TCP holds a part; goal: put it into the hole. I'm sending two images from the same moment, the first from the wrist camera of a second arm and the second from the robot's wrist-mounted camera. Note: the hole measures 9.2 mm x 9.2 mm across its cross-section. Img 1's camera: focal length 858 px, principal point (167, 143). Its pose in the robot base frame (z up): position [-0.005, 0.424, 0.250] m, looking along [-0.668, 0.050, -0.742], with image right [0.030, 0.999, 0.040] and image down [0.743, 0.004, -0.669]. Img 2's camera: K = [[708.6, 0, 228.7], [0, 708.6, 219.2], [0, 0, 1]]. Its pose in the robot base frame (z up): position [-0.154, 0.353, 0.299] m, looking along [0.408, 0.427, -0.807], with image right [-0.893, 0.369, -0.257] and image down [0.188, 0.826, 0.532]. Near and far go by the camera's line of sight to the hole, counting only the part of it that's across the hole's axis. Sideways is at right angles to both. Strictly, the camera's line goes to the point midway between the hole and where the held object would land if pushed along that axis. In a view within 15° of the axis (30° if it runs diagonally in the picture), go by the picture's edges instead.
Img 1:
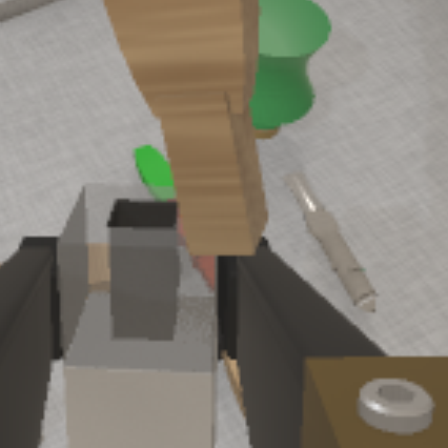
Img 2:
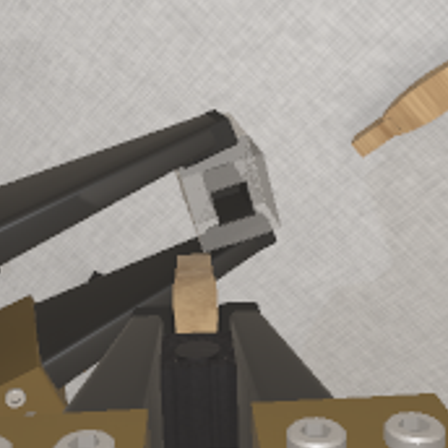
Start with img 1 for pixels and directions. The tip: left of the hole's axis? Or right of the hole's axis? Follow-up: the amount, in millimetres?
right, 11.7 mm
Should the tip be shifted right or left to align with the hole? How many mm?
left, 11.7 mm
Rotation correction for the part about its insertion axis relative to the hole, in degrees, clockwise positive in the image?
-14
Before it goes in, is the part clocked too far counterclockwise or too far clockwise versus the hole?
clockwise
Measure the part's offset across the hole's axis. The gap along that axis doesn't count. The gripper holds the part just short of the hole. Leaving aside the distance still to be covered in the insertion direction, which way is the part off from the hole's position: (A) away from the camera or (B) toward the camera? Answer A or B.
B
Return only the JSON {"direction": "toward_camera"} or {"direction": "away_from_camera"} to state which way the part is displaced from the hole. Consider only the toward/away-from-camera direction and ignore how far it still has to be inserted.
{"direction": "toward_camera"}
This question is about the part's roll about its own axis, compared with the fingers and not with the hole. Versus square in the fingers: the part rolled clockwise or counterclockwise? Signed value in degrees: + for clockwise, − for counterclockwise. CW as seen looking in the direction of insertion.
0
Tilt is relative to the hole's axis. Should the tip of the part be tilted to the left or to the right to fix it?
The tip should be tilted to the left.
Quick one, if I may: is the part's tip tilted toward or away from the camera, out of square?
Away
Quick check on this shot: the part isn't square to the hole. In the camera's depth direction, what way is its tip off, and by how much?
Away from the camera, 4°
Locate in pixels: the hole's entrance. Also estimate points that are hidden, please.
(144, 213)
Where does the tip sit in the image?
(230, 238)
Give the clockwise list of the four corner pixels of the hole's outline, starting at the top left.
(117, 200), (177, 201), (172, 228), (108, 226)
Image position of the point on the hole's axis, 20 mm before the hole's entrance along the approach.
(142, 81)
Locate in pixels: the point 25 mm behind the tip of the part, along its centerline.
(194, 54)
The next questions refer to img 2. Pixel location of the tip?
(194, 269)
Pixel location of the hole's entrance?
(233, 203)
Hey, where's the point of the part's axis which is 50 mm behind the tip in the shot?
(197, 345)
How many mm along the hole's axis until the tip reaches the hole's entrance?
3.7 mm
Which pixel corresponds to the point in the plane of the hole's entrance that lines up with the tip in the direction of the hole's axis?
(192, 263)
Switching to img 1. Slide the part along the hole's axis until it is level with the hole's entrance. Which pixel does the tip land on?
(229, 263)
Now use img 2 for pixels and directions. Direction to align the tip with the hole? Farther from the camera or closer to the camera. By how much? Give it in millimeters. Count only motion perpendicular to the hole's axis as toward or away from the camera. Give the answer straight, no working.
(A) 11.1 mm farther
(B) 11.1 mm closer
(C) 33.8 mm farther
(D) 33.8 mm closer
B
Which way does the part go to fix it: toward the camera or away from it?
Toward the camera, 11.1 mm.
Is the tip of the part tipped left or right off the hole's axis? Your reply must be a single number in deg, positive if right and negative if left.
3
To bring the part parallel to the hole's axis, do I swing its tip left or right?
left
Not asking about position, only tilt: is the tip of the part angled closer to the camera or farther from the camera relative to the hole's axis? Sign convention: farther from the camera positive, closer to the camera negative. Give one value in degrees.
11
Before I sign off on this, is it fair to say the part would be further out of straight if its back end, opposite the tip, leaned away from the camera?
No
